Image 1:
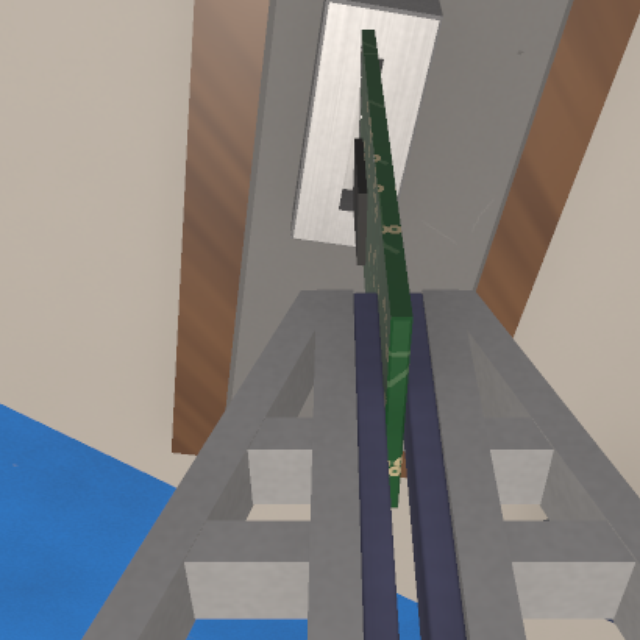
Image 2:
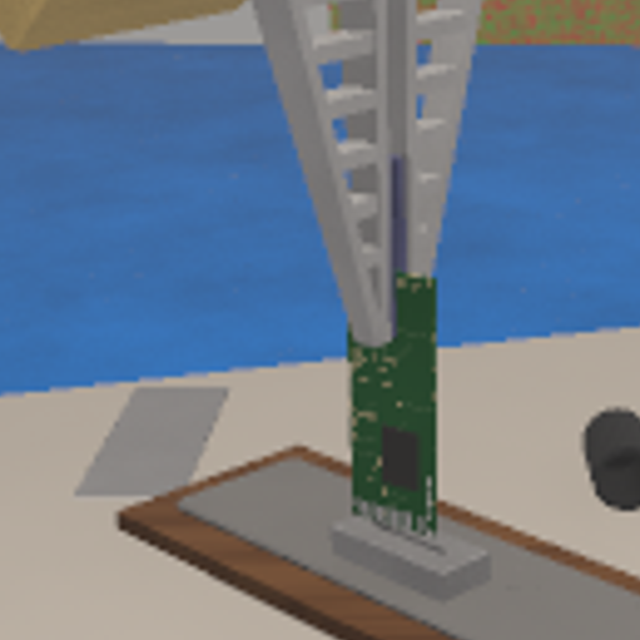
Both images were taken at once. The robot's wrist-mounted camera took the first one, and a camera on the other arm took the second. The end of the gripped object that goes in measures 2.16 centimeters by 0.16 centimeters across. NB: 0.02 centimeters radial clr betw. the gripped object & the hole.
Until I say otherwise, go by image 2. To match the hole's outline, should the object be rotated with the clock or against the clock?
with
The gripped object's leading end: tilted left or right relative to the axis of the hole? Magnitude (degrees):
Left, 0.6°
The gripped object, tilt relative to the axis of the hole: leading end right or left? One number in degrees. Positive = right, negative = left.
-0.6
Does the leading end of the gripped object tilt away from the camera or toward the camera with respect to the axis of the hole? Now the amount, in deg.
Toward, 0.7°
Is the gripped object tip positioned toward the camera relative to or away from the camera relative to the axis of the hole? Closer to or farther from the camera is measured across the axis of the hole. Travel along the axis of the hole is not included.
Away
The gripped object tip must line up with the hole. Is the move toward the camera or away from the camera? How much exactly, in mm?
Toward, 3.1 mm
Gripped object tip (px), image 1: (365,114)
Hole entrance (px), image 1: (359,139)
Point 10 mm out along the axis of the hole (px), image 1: (361,177)
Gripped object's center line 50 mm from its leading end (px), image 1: (390,381)
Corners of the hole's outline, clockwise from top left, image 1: (367,56), (384,59), (353,211), (338,209)
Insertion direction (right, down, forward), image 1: [0.00, -0.67, 0.74]
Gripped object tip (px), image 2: (394,524)
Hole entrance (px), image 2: (408,537)
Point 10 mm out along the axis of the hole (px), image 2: (407,494)
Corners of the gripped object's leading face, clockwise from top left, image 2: (352,514), (357,511), (437,535), (433,538)
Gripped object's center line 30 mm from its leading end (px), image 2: (392,391)
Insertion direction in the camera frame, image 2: [0.03, 0.88, 0.47]
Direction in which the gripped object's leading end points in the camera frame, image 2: [0.02, 0.89, 0.46]
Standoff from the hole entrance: 1.6 mm
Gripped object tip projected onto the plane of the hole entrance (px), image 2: (394,531)
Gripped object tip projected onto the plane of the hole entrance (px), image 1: (365,109)
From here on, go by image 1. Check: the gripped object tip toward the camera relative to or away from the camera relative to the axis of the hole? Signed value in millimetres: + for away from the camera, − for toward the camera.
-4.1
